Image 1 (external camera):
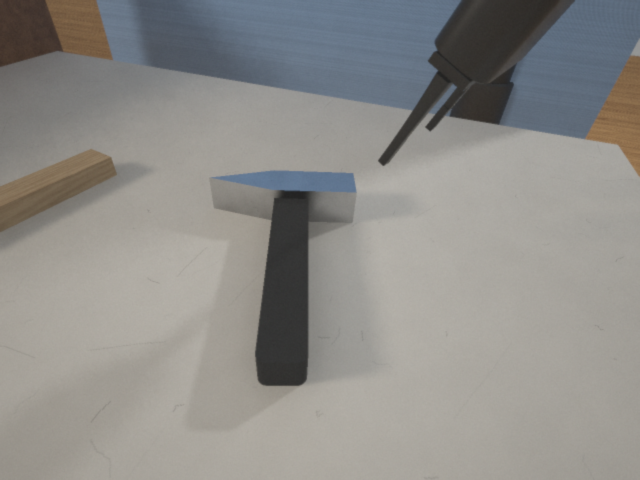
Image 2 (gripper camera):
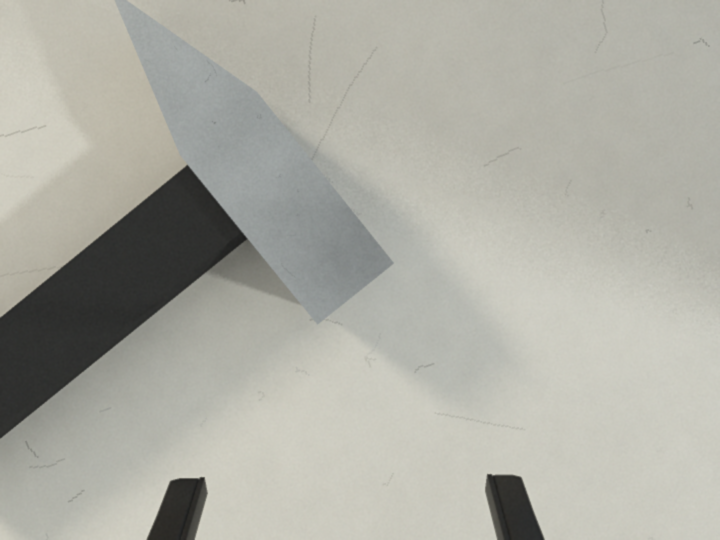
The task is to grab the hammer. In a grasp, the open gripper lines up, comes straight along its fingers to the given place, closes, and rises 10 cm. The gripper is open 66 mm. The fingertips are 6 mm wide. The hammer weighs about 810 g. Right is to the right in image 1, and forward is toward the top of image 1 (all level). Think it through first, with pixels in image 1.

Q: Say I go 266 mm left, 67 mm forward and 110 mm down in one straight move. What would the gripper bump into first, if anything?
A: Path of the gripper's tip: (408, 143) to (115, 200)
Height above the table: 82 mm to -28 mm
After 218 mm, a finger hits the table at (143, 206).
Answer: The table
